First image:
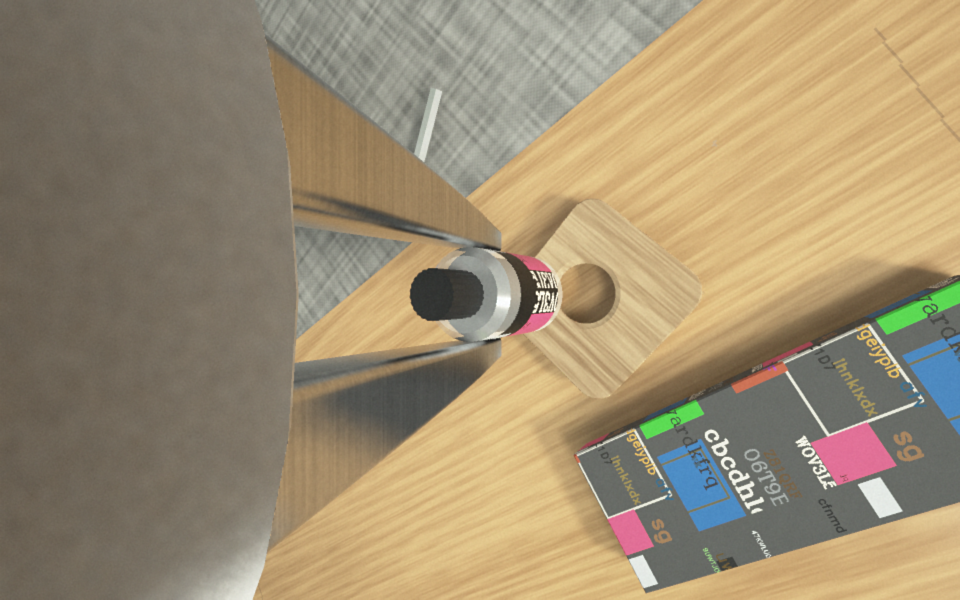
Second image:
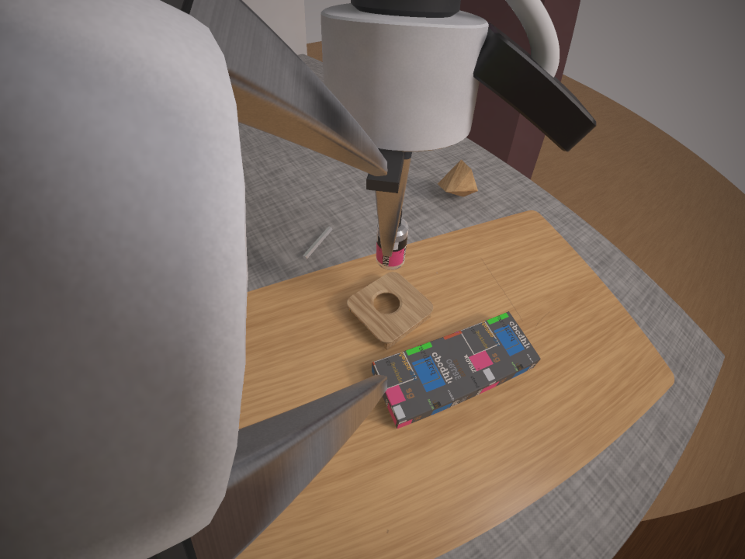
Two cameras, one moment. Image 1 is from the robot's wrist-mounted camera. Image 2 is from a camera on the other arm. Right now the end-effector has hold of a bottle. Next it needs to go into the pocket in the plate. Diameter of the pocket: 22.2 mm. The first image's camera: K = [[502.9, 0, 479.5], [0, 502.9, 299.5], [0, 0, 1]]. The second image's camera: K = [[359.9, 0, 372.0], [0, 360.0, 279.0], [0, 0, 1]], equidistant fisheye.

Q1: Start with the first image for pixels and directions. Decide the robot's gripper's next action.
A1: It's lined up and straight, so slide it straight in.
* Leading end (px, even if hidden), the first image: (529, 294)
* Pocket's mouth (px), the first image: (584, 293)
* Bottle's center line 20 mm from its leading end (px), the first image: (496, 294)
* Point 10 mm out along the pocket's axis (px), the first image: (575, 293)
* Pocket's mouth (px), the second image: (386, 302)
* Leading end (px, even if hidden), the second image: (390, 260)
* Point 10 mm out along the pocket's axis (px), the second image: (387, 294)
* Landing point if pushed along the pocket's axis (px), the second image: (386, 302)
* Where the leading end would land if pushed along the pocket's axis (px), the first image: (584, 294)
